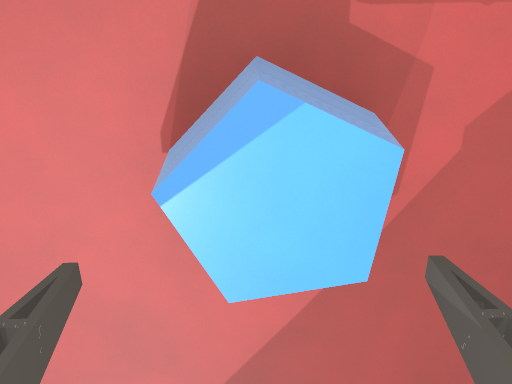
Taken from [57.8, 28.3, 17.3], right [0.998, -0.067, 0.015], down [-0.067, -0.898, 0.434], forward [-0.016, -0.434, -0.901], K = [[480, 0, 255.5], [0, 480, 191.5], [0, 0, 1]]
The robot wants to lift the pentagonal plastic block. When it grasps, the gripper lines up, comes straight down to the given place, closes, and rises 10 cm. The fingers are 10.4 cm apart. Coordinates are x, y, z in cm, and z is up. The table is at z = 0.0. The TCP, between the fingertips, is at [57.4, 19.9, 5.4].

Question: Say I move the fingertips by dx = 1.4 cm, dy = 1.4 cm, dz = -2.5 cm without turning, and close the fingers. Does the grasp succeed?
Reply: Yes.

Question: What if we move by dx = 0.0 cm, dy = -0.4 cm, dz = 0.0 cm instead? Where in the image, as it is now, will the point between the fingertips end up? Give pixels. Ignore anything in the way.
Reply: [254, 281]

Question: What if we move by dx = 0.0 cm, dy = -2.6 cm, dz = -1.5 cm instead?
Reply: [258, 306]

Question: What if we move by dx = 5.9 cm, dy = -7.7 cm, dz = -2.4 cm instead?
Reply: [407, 380]
